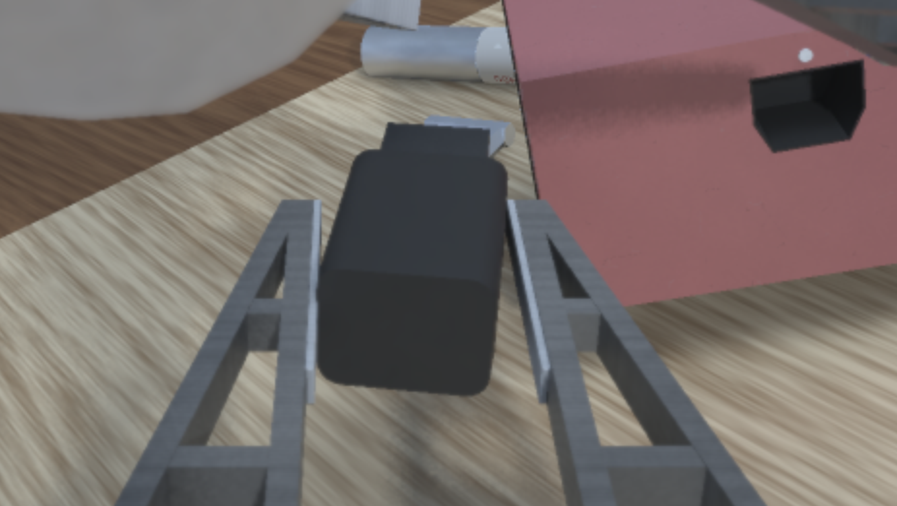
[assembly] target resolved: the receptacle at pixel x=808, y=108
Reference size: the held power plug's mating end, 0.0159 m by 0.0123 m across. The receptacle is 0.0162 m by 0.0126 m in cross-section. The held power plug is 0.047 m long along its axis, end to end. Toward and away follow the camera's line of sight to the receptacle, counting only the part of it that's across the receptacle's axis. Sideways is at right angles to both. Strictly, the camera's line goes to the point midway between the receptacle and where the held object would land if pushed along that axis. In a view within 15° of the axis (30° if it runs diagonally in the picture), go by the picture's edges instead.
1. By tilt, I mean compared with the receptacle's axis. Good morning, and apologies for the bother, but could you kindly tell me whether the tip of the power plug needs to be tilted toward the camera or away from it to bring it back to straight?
Toward

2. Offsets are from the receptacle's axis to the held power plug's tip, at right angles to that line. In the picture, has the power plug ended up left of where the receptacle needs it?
Yes

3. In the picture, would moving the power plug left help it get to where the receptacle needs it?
No

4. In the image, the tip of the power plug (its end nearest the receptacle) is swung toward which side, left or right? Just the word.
right

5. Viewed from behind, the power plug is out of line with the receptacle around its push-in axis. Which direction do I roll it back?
Counterclockwise
